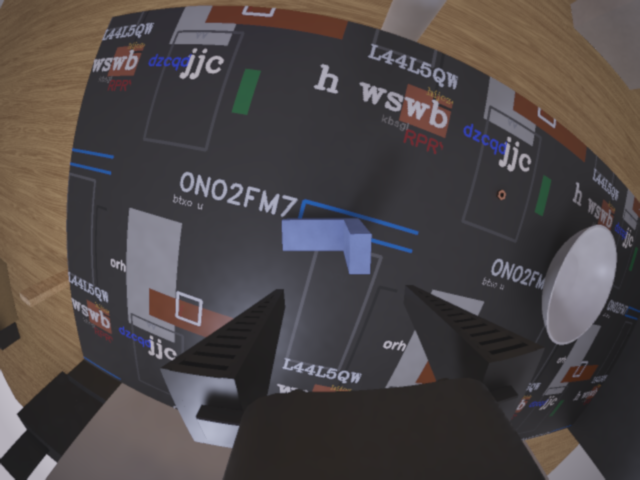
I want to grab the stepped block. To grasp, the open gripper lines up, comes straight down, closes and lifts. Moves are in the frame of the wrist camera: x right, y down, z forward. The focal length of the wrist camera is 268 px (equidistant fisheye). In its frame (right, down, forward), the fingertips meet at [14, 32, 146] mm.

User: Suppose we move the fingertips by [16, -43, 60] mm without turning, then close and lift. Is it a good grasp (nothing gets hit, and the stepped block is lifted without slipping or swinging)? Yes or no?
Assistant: Yes

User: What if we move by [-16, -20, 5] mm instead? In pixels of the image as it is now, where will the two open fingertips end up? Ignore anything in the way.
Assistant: [257, 262] and [375, 260]

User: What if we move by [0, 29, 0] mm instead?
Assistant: [285, 346] and [401, 341]

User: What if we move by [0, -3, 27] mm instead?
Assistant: [289, 285] and [392, 282]
